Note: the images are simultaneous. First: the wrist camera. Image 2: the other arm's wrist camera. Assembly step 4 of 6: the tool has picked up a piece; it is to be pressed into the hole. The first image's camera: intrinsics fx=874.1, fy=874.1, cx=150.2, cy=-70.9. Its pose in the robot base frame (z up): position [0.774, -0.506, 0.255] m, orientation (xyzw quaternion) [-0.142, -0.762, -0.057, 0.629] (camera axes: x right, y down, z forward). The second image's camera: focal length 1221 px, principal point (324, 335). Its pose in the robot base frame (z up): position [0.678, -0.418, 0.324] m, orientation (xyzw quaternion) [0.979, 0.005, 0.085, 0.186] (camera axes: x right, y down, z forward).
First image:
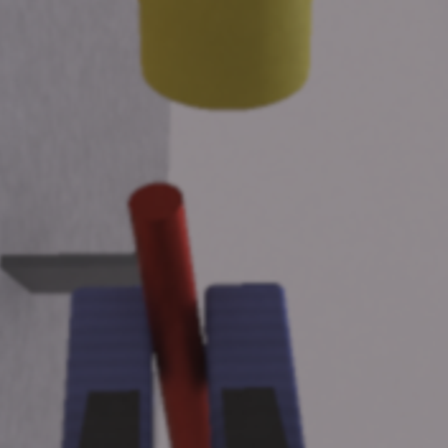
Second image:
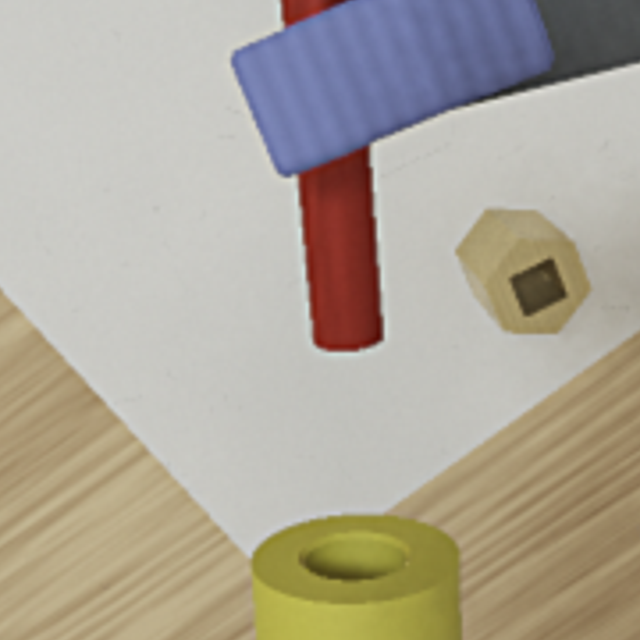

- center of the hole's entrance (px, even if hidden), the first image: (224, 65)
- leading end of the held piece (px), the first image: (155, 200)
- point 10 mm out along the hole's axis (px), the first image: (224, 151)
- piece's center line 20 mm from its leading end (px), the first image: (177, 340)
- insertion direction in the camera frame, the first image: [-0.03, -0.93, -0.35]
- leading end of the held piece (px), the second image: (348, 339)
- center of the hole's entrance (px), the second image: (355, 555)
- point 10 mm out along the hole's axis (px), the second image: (349, 435)
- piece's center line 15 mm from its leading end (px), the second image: (333, 157)
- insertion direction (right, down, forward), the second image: [0.05, 0.97, 0.25]
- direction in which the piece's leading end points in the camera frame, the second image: [0.09, 0.93, 0.35]
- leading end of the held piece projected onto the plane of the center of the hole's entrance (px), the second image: (356, 518)
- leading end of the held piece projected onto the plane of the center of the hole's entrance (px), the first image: (150, 68)

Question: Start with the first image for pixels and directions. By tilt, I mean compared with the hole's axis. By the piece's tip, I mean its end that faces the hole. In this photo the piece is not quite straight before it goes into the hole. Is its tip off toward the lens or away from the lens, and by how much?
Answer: Toward the lens, 2°

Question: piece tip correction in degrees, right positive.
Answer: 5

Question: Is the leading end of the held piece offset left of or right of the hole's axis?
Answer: left

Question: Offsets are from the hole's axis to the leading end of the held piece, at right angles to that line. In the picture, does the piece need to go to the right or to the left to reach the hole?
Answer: It needs to go to the right.
